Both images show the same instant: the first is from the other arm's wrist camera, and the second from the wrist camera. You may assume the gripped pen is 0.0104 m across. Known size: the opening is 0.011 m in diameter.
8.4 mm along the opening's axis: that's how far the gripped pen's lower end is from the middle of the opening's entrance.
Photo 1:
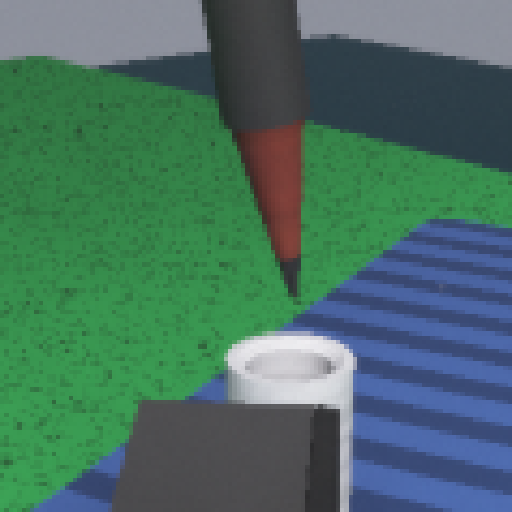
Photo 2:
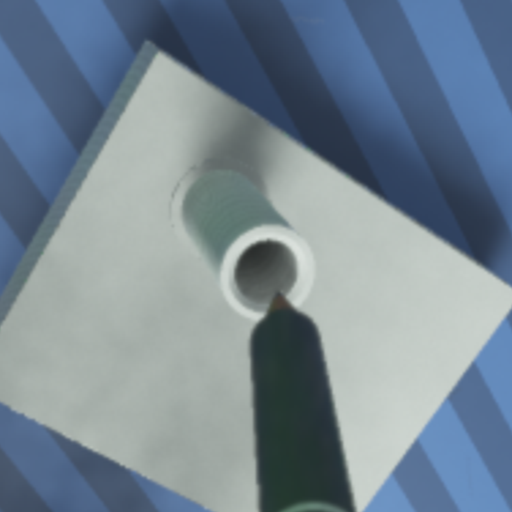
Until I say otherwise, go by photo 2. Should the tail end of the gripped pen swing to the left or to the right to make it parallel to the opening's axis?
Right

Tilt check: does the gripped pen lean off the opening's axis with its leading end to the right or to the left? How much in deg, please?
10° right

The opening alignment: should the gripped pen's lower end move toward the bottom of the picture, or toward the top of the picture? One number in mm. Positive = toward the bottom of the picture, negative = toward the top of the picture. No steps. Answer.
-1
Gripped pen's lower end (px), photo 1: (294,297)
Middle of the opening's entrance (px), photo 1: (290,357)
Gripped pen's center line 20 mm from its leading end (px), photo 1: (270,143)
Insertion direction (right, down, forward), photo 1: [-0.03, 0.96, 0.28]
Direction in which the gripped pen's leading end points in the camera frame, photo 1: [0.12, 0.92, 0.37]
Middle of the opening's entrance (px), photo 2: (268,273)
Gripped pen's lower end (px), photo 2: (278,294)
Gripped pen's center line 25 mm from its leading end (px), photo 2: (285,347)
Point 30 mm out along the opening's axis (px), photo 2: (312,332)
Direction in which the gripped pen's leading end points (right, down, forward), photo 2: [0.03, -0.48, 0.88]
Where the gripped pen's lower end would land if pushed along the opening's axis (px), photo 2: (267,279)
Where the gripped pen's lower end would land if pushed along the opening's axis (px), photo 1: (293,360)

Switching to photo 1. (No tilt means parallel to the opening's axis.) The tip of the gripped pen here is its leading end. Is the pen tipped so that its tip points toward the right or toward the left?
Its tip points toward the right.

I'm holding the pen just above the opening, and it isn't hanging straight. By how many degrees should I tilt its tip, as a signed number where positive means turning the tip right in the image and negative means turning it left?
-9°
